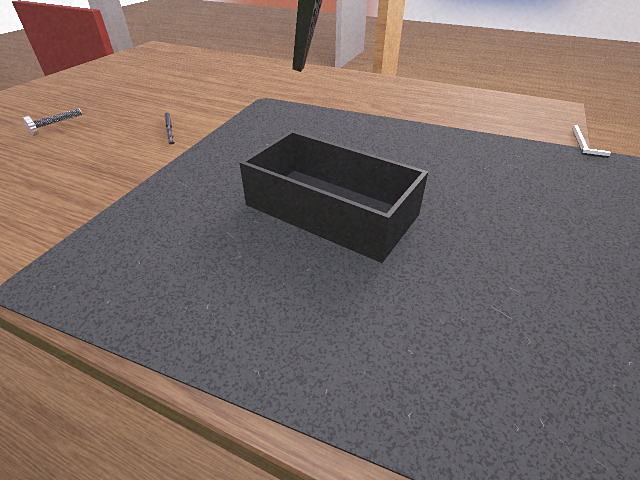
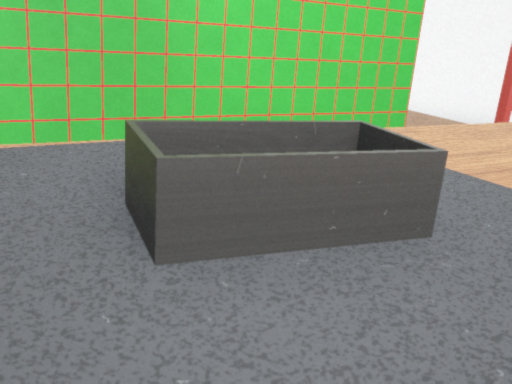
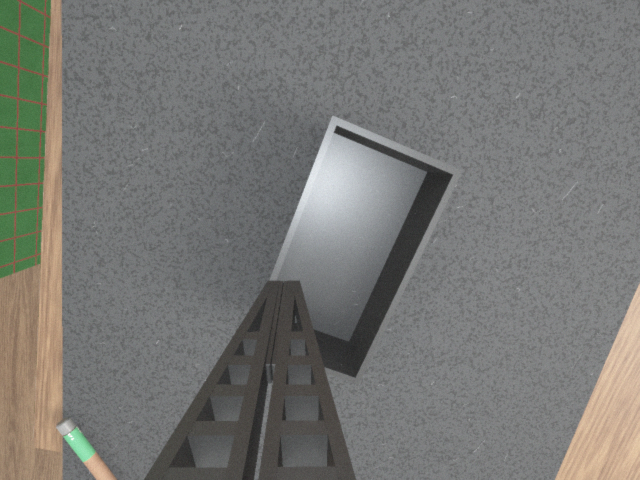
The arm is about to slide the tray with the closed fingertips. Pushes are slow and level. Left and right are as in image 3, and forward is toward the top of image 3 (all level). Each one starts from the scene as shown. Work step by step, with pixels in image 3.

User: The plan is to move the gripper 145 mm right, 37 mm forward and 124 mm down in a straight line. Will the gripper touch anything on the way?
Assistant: Path of the gripper's tip: (284, 288) to (516, 165)
Height above the table: 142 mm to 18 mm
Nothing is in the way.
Answer: No.

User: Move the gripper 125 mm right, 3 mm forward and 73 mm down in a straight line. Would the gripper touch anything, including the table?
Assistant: Path of the gripper's tip: (284, 288) to (526, 230)
Height above the table: 142 mm to 69 mm
Nothing is in the way.
Answer: No.

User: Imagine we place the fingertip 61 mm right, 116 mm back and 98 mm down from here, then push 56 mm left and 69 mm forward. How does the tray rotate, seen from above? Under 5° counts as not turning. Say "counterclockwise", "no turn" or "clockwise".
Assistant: Center of mass: (342, 250)
Path: (388, 391) to (307, 300)
Looking along the push, its line passes 36 mm left of the center of mass.
Pushing on the left turns it clockwise.
Answer: clockwise
